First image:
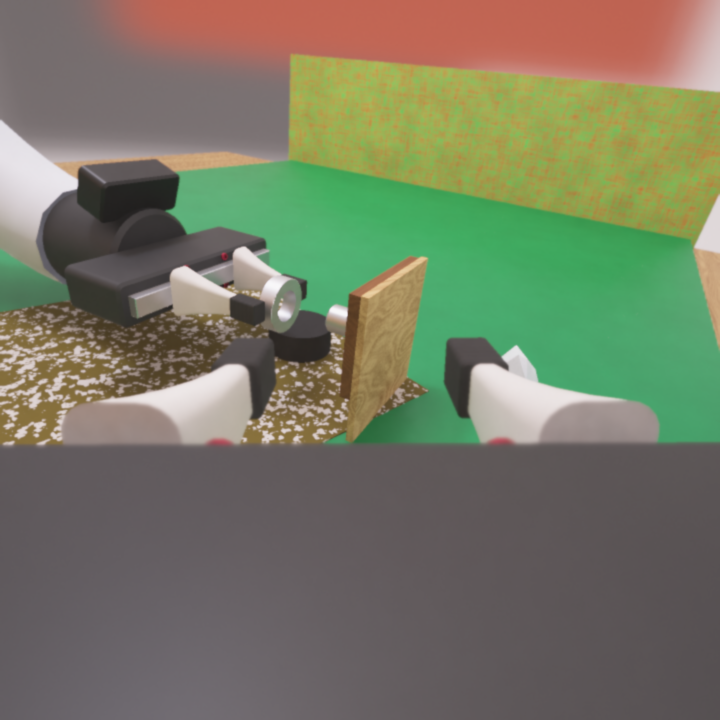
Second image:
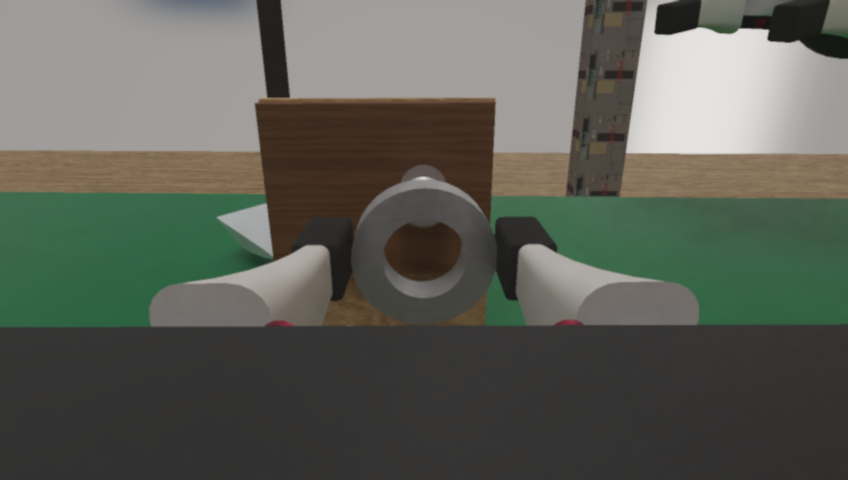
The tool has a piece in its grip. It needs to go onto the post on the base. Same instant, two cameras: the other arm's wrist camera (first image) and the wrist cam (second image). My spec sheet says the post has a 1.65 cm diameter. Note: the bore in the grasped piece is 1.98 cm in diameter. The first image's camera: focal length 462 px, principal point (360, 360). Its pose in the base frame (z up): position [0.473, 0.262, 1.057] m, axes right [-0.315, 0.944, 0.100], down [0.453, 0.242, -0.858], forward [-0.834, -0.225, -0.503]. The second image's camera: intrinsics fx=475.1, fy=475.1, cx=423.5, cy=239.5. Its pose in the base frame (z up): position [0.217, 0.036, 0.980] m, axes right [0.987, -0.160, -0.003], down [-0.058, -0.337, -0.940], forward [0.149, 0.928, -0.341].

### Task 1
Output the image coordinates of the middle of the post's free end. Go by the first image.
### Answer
(331, 317)
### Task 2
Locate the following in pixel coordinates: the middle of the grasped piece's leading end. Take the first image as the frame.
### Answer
(287, 306)
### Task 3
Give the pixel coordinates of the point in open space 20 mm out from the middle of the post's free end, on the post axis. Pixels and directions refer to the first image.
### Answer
(303, 308)
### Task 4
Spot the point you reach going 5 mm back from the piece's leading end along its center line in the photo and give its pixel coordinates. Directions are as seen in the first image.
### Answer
(280, 304)
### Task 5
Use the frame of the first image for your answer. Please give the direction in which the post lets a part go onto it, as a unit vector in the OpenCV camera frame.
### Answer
[0.88, 0.31, -0.35]
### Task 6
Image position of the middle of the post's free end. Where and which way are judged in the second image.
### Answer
(423, 203)
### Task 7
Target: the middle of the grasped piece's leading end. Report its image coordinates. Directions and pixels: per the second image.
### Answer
(422, 245)
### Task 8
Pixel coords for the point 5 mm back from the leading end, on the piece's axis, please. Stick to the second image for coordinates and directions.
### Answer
(423, 252)
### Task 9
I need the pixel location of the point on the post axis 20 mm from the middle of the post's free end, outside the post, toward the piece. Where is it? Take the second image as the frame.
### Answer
(423, 223)
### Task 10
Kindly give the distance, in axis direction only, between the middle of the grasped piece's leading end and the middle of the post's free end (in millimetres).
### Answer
31.8 mm
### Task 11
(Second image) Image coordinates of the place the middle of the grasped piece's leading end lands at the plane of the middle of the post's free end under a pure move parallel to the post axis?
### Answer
(422, 210)
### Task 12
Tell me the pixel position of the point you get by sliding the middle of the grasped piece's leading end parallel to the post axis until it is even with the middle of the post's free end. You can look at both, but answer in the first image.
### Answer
(331, 320)
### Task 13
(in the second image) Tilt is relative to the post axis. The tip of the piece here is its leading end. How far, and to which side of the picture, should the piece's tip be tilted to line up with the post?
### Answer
3° to the right
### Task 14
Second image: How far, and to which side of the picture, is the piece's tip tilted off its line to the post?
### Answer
3° to the left
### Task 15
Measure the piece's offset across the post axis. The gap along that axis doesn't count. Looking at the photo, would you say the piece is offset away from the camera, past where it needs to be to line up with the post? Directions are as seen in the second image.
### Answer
Yes
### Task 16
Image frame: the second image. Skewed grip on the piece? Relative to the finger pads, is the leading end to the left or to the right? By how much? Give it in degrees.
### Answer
Left, 3°
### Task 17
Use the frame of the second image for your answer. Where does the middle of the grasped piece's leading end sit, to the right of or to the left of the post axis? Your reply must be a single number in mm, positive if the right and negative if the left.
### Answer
-0.2
